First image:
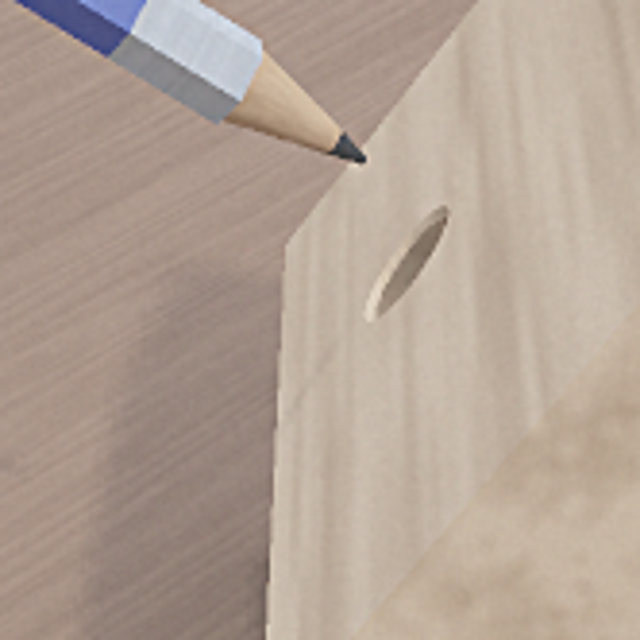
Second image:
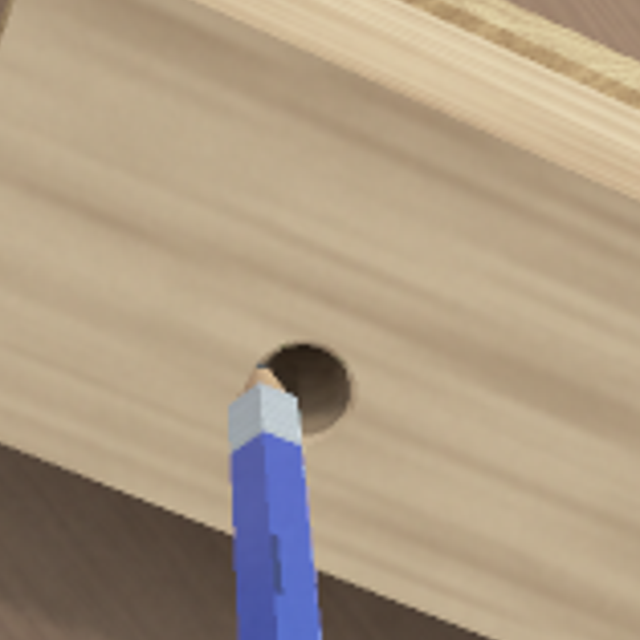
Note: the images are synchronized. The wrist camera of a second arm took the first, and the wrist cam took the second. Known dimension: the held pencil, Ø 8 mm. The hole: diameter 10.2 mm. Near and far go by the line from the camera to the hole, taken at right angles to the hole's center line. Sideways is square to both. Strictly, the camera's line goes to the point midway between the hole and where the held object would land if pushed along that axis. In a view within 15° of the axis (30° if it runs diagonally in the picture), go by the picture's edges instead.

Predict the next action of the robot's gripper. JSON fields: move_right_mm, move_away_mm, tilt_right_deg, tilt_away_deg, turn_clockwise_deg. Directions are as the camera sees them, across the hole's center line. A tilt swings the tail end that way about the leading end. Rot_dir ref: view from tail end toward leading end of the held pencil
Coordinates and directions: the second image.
{"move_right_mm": 4.7, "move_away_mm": 5.2, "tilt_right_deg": -3, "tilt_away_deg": -4, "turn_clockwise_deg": 0}

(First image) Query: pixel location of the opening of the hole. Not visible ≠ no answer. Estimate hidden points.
(406, 263)

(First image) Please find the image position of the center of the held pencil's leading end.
(364, 160)

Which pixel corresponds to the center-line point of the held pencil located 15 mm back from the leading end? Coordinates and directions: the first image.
(218, 70)

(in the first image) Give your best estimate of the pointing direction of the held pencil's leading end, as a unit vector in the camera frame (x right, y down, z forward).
[0.84, 0.43, 0.32]

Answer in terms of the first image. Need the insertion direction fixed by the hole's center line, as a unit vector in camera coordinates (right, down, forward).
[0.81, 0.51, 0.28]

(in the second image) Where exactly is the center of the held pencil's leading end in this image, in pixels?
(260, 365)

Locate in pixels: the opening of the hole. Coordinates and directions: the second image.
(303, 392)

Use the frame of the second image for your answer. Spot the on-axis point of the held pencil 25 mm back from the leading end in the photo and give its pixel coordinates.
(268, 473)

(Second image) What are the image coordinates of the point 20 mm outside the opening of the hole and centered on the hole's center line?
(301, 462)

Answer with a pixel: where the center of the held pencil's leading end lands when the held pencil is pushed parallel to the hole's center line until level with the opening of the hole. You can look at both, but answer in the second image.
(262, 343)

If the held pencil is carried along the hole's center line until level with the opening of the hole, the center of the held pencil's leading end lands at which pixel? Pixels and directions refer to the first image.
(429, 207)

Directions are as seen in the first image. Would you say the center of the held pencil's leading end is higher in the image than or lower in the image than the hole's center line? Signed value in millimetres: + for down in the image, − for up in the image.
-5

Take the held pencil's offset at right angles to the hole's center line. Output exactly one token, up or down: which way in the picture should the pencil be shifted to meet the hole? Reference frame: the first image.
down
